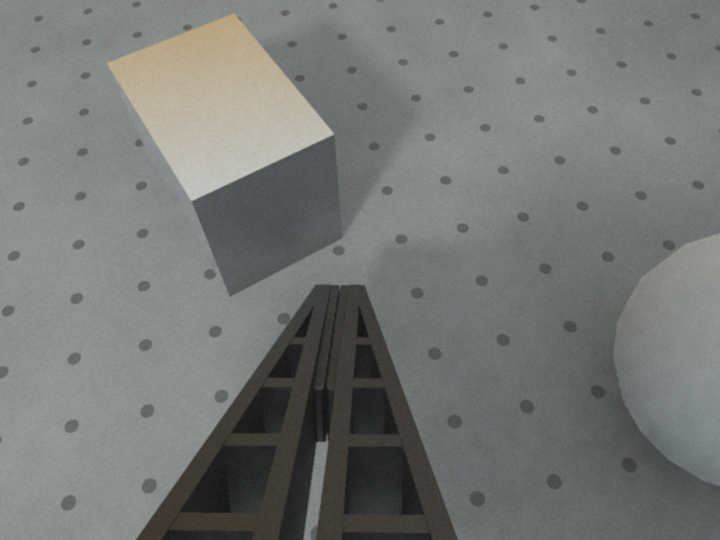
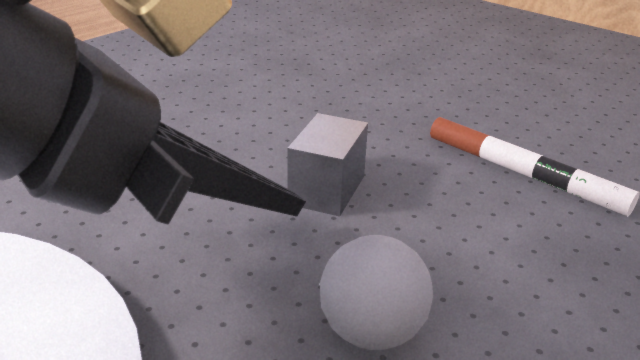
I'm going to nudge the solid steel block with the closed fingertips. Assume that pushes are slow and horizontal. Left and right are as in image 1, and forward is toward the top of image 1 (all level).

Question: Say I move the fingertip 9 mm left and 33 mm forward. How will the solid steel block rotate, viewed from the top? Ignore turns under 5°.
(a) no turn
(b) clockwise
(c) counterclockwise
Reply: c

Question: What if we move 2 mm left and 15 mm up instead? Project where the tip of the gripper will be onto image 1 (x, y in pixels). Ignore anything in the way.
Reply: (324, 268)

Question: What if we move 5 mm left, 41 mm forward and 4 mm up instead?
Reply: (321, 148)

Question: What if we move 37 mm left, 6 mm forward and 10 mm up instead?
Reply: (157, 258)

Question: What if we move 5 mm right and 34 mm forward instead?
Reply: (365, 181)

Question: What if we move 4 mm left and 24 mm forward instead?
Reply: (326, 214)
